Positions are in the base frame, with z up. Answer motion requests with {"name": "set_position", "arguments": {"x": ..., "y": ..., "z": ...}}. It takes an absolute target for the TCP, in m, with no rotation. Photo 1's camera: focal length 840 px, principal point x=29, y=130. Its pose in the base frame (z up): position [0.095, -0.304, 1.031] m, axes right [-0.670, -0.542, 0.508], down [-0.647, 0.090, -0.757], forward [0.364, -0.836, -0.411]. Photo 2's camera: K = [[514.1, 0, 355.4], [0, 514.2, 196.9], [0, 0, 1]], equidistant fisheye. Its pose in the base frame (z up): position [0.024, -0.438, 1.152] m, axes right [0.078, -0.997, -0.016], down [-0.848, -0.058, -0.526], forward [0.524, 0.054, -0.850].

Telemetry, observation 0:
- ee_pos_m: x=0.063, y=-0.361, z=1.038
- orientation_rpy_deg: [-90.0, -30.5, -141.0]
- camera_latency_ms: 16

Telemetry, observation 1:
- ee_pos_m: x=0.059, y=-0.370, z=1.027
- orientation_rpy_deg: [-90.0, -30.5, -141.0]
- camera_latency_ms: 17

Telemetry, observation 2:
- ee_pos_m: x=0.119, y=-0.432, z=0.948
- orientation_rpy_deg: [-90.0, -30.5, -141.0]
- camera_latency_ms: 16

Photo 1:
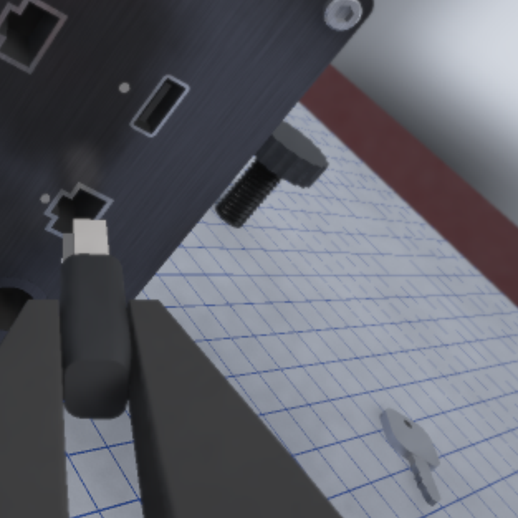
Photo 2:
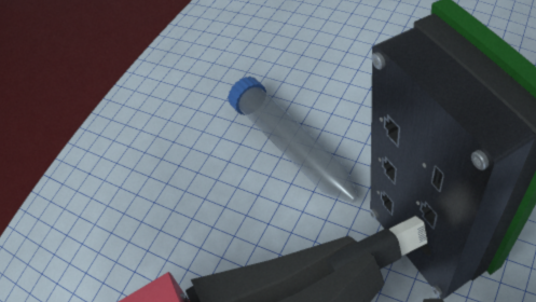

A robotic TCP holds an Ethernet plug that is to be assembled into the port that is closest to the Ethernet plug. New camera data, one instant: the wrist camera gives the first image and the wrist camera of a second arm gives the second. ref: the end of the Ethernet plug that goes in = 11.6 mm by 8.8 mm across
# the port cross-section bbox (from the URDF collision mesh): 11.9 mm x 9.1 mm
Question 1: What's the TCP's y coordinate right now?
-0.432
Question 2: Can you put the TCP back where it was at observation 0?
{"name": "set_position", "arguments": {"x": 0.063, "y": -0.361, "z": 1.038}}
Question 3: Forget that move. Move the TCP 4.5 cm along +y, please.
{"name": "set_position", "arguments": {"x": 0.119, "y": -0.387, "z": 0.948}}
